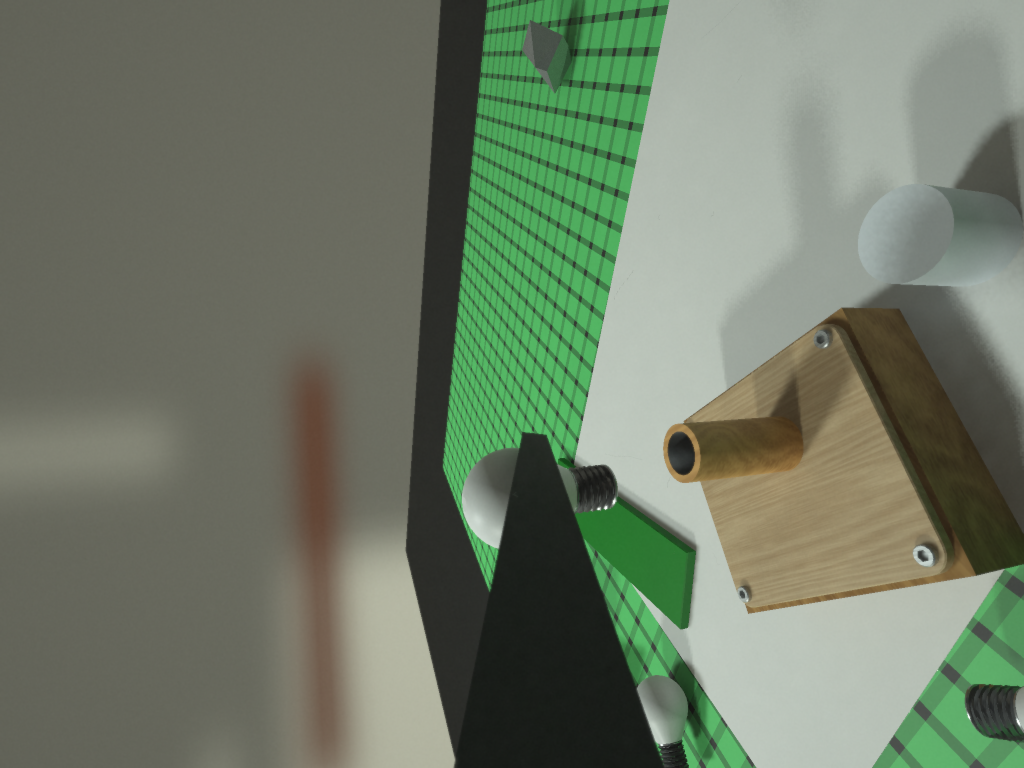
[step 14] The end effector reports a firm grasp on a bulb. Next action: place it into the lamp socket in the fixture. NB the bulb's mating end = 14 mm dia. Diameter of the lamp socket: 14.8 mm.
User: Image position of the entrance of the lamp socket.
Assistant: (680, 453)

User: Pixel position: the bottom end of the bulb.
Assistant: (607, 486)

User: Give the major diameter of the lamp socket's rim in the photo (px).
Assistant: 44

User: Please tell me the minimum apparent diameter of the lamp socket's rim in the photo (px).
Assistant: 27

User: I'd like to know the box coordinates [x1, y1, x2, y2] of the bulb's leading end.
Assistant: [596, 464, 618, 508]

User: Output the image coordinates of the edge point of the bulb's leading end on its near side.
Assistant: (618, 485)

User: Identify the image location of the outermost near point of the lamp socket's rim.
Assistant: (694, 451)

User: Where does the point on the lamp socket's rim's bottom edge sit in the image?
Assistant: (684, 475)

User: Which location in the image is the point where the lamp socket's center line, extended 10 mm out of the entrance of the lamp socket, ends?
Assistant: (655, 455)

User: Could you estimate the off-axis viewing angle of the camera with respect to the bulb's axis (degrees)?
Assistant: 61

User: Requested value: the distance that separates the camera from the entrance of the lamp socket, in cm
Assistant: 19.9 cm

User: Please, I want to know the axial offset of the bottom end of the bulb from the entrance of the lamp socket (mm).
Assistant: 31.3

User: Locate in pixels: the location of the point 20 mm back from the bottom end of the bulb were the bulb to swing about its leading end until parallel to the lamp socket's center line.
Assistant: (548, 492)

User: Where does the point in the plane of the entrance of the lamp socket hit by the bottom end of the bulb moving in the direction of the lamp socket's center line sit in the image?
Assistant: (690, 476)

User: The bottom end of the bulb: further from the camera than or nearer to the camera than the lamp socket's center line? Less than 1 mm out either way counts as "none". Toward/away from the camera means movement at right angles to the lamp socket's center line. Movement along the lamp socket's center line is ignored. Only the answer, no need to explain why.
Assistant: nearer

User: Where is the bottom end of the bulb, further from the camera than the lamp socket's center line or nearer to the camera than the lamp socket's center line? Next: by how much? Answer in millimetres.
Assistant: 3.5 mm nearer

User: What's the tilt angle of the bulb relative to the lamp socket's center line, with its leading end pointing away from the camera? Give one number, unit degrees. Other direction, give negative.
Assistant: 0

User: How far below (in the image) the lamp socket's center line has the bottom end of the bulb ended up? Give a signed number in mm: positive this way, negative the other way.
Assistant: 8.0

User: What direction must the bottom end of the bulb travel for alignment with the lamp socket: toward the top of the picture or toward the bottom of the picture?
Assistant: up
